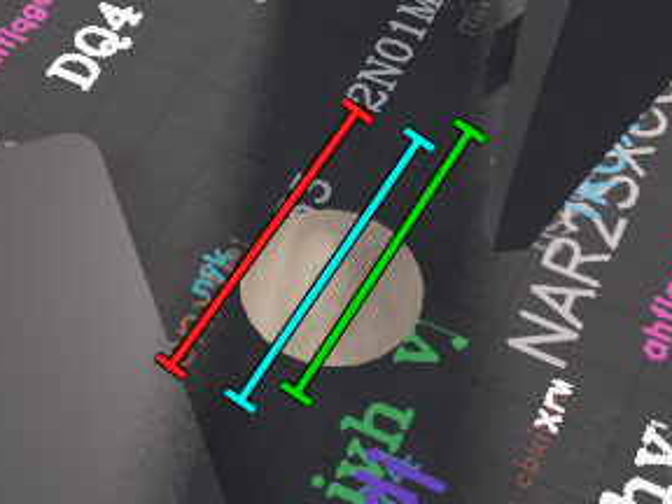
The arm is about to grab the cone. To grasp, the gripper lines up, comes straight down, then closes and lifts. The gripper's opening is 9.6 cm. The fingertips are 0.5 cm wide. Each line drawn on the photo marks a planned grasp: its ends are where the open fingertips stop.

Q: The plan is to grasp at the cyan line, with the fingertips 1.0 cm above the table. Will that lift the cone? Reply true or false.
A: false
